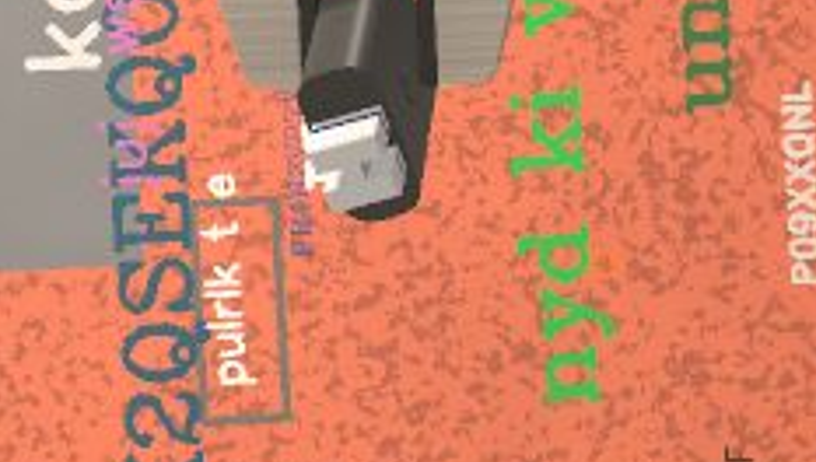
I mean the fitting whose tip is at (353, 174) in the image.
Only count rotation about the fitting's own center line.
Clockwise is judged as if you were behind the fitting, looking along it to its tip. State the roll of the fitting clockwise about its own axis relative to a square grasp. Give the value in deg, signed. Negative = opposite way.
16
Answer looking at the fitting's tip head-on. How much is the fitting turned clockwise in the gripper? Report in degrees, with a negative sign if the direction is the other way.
-16
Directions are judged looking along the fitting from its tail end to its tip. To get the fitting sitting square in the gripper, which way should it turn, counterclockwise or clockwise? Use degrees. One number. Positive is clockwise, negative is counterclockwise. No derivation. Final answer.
-16
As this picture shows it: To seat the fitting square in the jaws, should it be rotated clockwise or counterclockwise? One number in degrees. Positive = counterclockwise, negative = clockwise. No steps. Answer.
-16
